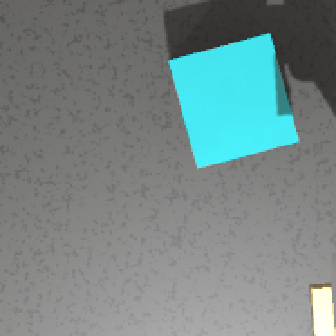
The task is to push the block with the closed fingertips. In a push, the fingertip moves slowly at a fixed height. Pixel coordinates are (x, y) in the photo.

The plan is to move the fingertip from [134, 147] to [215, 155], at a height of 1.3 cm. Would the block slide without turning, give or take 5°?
No
